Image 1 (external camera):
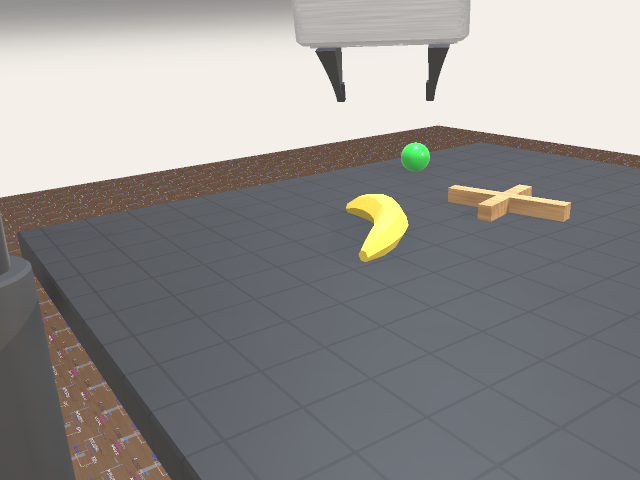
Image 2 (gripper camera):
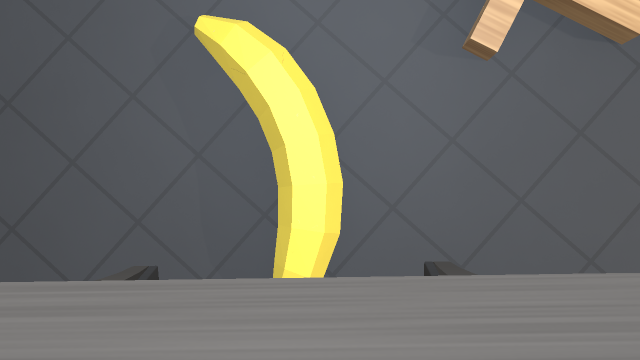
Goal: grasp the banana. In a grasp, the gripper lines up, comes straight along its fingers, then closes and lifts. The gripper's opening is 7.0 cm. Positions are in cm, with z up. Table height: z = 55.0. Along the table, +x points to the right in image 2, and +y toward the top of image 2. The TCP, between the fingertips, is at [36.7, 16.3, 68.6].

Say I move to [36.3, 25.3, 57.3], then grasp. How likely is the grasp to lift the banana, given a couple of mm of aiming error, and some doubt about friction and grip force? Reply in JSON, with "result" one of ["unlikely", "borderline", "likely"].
{"result": "unlikely"}
